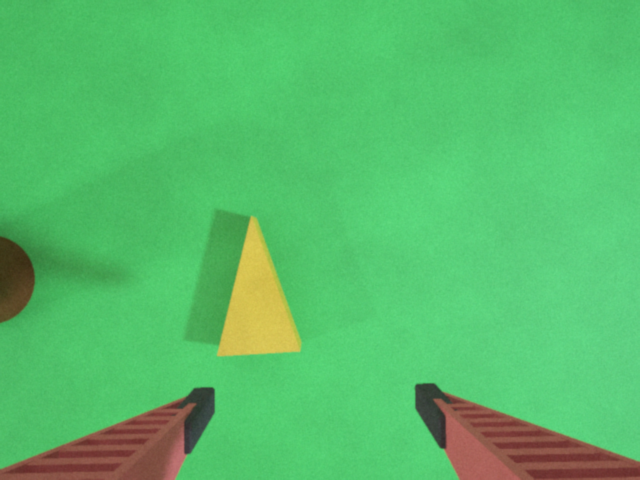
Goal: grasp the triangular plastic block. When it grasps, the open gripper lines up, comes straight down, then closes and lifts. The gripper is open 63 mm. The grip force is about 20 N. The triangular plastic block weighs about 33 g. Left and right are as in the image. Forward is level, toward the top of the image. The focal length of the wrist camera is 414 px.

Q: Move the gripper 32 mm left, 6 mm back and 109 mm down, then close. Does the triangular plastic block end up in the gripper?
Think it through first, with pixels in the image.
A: Open fingertips: (204, 339) and (314, 338)
Their height above the table: 10 mm
Way in: clear.
The fingers overlap it by 11 mm from their tips.
Width at the pads: 43 mm
Once gripped, the pads press on it about 15° from head-on.
Weight: about 33 g
Center of mass: (258, 304), 20 mm horizontally from the middle of where it's gripped
The pads can hold that.
Answer: Yes.
